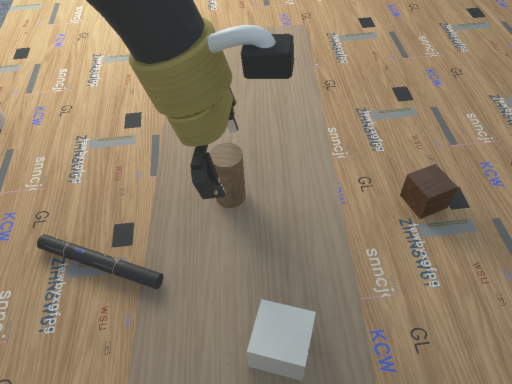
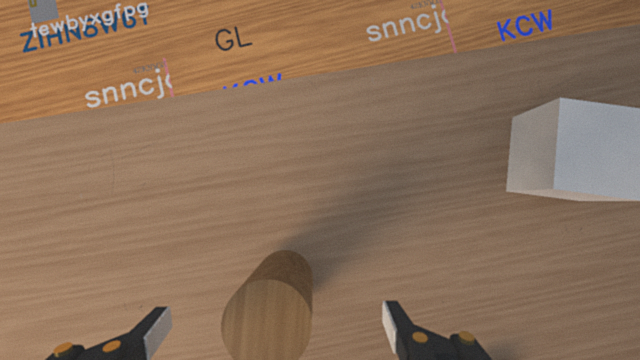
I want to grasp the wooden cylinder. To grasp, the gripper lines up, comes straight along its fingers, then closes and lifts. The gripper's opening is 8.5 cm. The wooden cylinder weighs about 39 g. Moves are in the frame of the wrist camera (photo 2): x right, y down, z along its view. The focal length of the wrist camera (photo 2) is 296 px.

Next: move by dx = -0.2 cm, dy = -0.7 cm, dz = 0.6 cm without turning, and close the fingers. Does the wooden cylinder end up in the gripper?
Yes.

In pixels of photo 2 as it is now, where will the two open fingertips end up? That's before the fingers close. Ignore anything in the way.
[174, 293] and [374, 288]

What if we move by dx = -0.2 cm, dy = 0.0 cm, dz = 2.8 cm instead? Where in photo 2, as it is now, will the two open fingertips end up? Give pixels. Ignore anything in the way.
[195, 290] and [366, 286]
